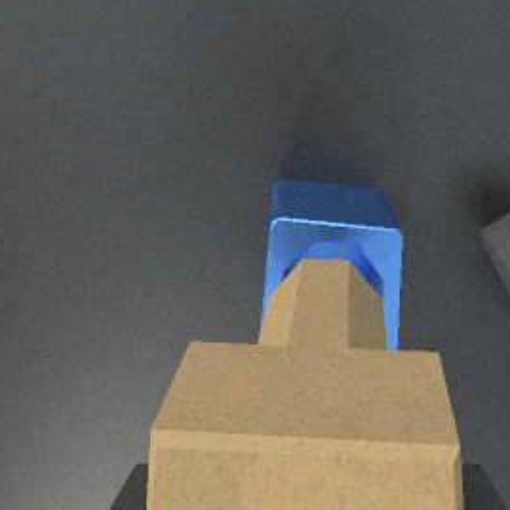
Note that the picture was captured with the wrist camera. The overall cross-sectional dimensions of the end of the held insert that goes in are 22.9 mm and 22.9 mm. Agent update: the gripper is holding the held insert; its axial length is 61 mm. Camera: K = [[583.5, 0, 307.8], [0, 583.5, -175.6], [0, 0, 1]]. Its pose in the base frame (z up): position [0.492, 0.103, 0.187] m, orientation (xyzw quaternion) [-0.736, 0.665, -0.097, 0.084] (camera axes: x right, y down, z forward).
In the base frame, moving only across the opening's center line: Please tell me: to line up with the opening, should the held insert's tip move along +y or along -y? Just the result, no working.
-y
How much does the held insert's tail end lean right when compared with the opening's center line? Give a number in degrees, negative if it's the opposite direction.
-6
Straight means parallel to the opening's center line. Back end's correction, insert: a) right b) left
a
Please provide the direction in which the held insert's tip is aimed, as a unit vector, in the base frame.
[0.00, -0.10, -0.99]
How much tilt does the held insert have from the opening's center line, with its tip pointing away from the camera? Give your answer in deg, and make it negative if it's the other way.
1
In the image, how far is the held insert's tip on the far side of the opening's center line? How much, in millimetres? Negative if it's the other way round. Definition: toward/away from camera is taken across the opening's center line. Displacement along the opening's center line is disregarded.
-5.5
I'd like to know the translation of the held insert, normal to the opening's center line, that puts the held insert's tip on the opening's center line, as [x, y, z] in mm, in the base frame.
[-4.9, -3.0, 0.0]
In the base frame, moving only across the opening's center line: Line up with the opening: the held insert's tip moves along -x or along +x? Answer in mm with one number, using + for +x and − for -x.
-4.9
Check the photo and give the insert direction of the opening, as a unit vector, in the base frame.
[0.00, 0.00, -1.00]
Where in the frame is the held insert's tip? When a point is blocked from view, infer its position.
(326,322)
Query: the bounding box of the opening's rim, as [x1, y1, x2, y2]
[280, 242, 383, 363]
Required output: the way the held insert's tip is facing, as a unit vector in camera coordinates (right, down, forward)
[0.07, 0.26, 0.96]
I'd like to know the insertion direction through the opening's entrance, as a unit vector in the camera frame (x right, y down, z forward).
[-0.03, 0.25, 0.97]
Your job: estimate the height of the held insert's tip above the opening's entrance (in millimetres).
19.0
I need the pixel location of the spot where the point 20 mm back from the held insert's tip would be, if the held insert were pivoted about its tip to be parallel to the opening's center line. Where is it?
(333,390)
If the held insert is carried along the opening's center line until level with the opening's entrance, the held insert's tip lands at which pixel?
(321,276)
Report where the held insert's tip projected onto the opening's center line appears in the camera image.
(339,352)
